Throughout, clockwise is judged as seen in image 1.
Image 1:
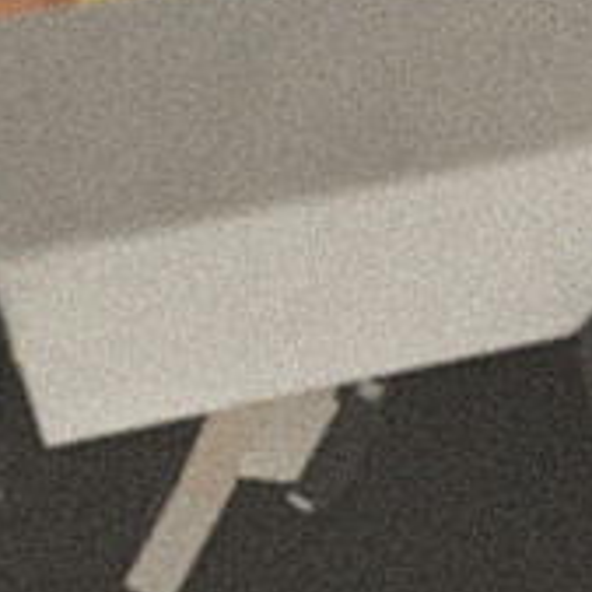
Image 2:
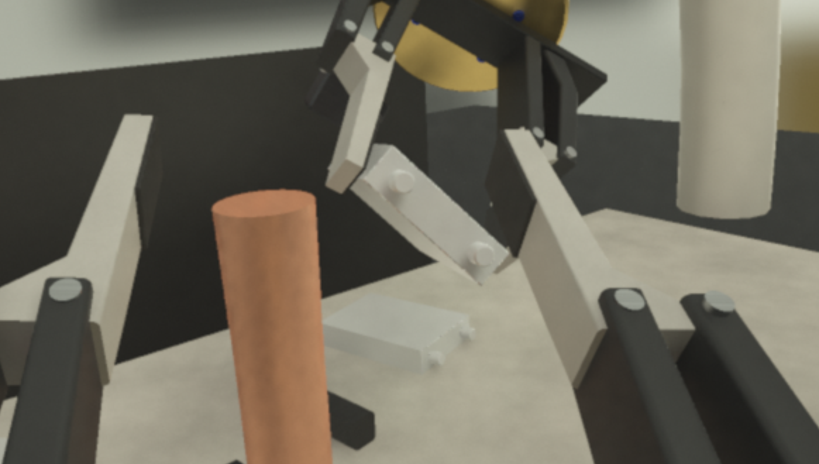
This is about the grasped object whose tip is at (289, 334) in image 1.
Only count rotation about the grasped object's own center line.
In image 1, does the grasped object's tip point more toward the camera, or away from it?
away
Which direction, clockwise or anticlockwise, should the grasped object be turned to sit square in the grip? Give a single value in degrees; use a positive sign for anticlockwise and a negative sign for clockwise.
-14
